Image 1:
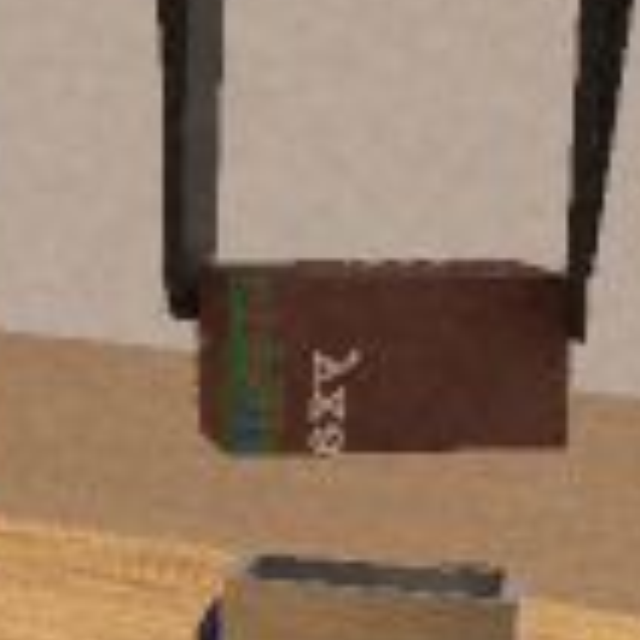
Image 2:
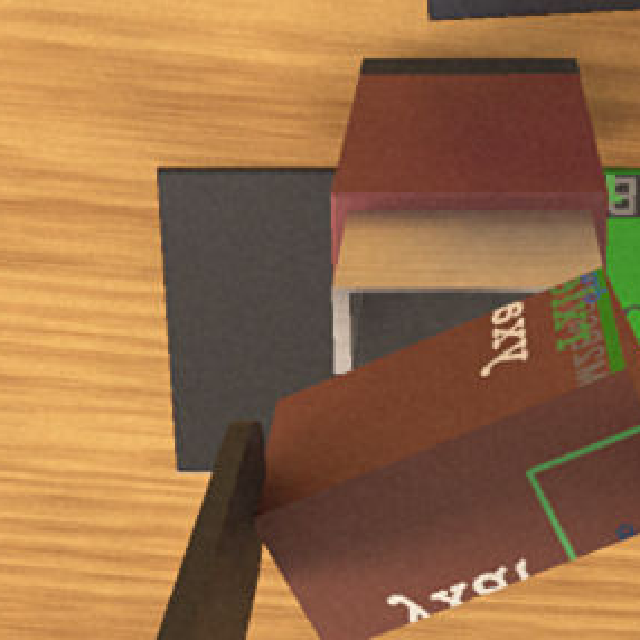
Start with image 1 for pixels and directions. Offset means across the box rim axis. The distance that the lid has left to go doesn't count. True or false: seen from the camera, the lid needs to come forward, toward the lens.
False
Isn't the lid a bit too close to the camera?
Yes
